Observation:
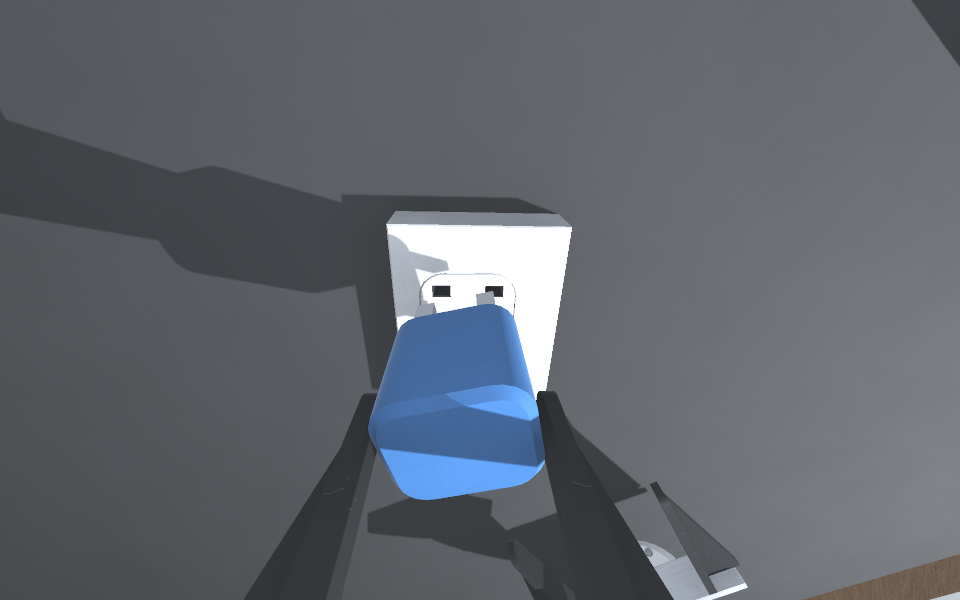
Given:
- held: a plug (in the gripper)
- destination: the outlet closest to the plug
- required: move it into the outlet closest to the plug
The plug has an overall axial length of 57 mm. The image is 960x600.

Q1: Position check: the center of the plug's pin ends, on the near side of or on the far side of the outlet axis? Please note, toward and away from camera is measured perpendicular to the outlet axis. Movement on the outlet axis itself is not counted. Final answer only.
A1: Near side

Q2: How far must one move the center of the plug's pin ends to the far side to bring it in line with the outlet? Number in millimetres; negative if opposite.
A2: +3.9

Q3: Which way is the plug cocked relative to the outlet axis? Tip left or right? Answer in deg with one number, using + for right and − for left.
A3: 0

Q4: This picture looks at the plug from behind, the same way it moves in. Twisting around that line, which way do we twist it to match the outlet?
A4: Clockwise.

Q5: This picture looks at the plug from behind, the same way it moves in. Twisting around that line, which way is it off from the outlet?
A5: Counterclockwise.

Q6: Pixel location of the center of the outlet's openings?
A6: (467, 311)

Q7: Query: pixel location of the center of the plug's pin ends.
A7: (461, 323)

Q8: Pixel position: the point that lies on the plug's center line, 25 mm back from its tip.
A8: (461, 365)

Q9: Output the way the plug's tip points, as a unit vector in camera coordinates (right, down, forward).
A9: [-0.04, -0.47, 0.88]

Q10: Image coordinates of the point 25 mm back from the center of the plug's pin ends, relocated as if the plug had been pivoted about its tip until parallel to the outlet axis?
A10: (461, 365)

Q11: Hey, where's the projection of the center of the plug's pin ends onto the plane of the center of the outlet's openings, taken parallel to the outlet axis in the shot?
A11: (461, 303)
